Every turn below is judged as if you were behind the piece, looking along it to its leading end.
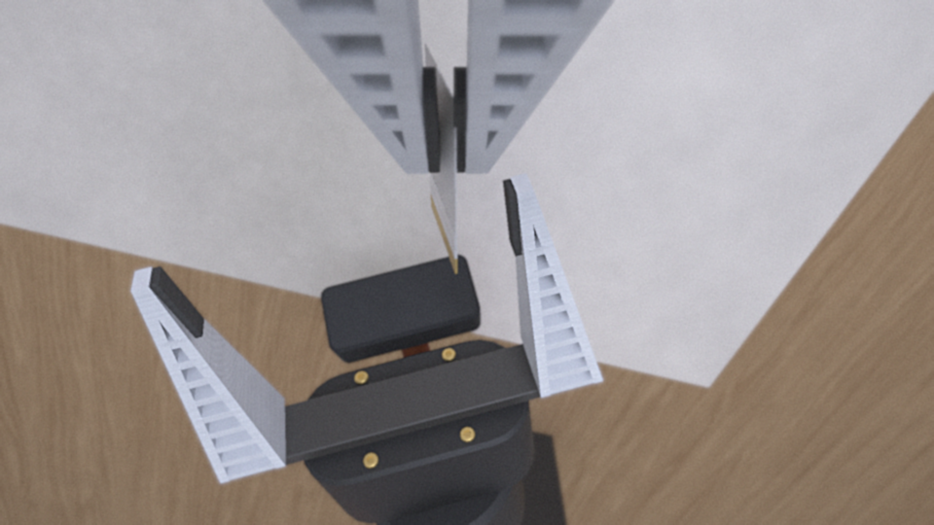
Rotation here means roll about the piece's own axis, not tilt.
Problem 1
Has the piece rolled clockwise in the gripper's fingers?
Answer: No
